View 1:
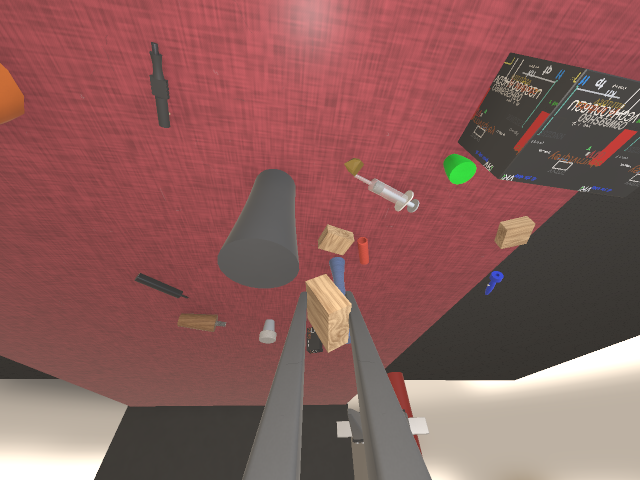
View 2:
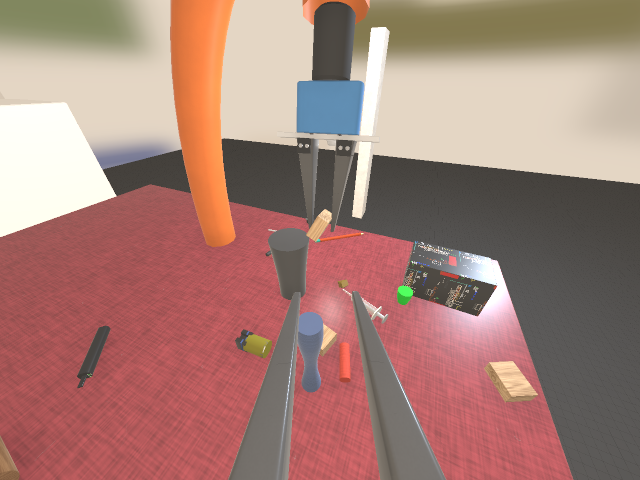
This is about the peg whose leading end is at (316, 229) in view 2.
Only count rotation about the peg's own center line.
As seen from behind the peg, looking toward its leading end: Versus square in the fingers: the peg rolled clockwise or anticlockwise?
anticlockwise
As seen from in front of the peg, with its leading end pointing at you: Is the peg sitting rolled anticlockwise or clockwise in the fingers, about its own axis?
clockwise
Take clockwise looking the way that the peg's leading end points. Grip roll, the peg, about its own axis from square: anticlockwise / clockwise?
anticlockwise
